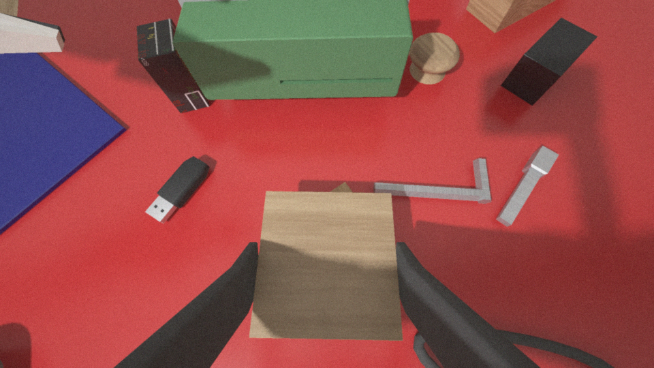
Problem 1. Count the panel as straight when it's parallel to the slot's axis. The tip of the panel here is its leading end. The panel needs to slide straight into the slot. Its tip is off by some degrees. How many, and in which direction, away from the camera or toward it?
2.5 degrees, away from the camera.

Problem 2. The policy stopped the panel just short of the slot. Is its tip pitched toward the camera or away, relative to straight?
Its tip is pitched away from the camera.

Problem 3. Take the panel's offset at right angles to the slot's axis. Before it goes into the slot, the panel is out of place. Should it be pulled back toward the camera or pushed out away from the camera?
Pulled back

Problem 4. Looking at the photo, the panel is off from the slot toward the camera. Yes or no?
No

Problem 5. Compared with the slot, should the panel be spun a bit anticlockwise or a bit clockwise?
anticlockwise

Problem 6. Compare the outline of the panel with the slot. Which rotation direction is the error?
Clockwise

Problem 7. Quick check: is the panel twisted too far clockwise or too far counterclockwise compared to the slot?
clockwise

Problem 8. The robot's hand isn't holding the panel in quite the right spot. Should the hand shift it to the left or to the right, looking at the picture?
It should shift it to the right.

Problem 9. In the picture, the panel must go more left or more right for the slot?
More right
